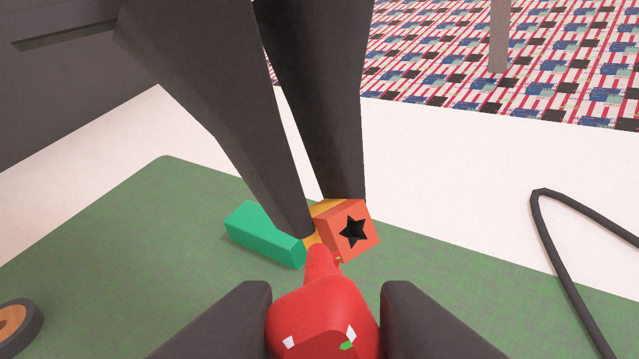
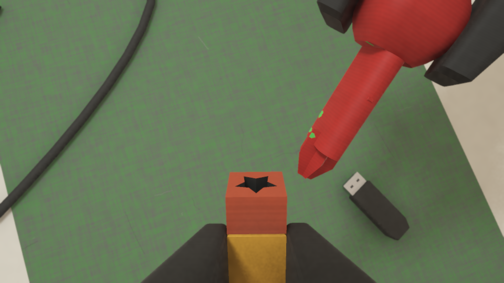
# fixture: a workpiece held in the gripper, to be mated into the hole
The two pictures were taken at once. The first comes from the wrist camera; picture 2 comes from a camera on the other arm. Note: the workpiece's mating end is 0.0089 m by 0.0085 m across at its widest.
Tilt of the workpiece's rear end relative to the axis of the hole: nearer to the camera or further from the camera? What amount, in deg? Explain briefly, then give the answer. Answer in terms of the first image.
Tip at (325, 256)
30 mm back along its center line: (326, 313)
If it were straight, that would be at (397, 277)
The difference has a component of 51.3 px nearer to the camera
At about 4.42 px/mm, that's 51.3 / 4.42 = 11.6 mm
Its rear end leans asin(11.6 / 30) = 23° that way, so its tip points further from the camera
Final answer: nearer, 23 deg
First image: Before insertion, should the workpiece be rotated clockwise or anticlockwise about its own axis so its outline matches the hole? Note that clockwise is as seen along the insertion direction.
clockwise
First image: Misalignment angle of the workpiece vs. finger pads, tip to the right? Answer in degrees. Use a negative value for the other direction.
0
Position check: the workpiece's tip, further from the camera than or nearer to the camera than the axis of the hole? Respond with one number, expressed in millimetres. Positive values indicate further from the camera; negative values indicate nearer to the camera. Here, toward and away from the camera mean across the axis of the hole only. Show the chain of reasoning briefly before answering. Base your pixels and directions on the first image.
The first image: tip at (325, 256), hole at (354, 231)
The second image: tip at (303, 175), hole at (256, 183)
Let g be the gap along the axis, d the offset away from the first image's camera, and s the offset downward in the first image
s ≈ 8.1 mm
In the first image it looks -6.3 mm out along the axis: 0.52 g + 0.85 d - 0.06 s = -6.3
In the second image it looks 1.7 mm out along the axis: 0.91 g + 0.26 d + 0.33 s = 1.7
Solving: g = 1.1 mm, d = -7.5 mm
Final answer: -7.5
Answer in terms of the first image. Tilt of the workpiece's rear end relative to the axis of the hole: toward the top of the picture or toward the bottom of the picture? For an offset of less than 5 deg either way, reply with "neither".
down
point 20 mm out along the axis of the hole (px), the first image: (399, 237)
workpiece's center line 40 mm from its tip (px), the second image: (410, 9)
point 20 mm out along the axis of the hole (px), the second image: (255, 94)
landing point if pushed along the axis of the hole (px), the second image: (303, 179)
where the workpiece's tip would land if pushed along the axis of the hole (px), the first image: (324, 256)
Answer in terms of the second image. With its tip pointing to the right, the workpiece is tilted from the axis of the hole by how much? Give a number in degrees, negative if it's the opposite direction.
-29
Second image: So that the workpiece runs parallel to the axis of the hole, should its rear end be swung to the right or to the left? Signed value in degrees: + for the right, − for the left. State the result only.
-29
